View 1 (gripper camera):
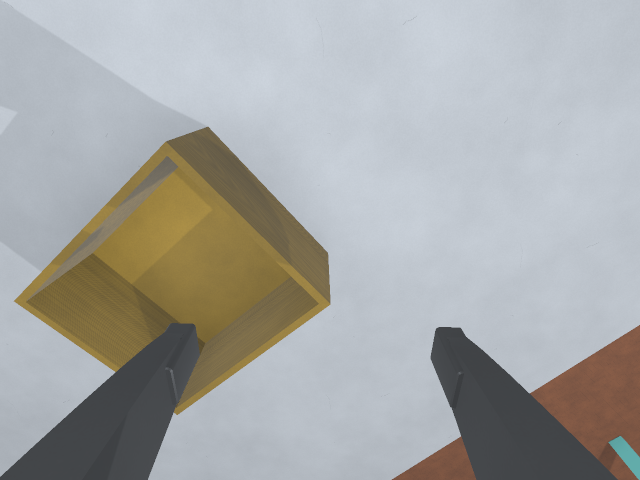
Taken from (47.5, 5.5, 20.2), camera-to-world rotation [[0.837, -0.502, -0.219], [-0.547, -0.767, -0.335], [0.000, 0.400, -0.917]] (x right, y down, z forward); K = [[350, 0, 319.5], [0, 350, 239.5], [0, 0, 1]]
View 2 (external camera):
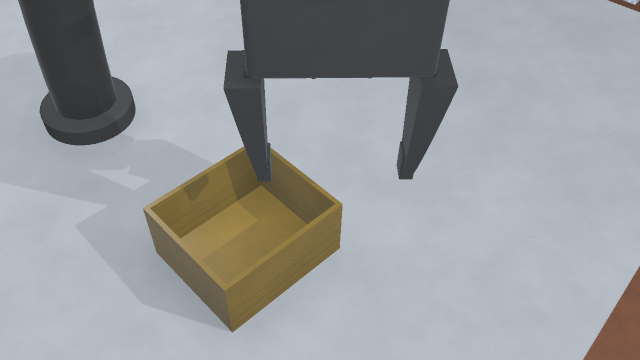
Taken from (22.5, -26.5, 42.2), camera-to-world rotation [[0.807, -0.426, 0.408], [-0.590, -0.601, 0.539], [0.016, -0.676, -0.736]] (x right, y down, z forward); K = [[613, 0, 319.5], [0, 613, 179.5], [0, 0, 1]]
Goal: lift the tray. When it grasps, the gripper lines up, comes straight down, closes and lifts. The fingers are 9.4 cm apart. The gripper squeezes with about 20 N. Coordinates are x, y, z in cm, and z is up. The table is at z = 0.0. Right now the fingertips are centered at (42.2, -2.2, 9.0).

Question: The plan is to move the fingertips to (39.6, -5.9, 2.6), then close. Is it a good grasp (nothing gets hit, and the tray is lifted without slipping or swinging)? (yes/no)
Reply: no

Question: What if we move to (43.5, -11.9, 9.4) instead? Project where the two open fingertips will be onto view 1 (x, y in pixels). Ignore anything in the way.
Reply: (350, 470) and (548, 472)

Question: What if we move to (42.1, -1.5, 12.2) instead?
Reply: (147, 393) and (450, 397)

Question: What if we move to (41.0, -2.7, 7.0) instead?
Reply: (199, 330) and (401, 333)

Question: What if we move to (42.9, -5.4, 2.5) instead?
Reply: (277, 298) and (434, 300)

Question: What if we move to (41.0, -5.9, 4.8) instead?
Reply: (250, 343) and (419, 346)
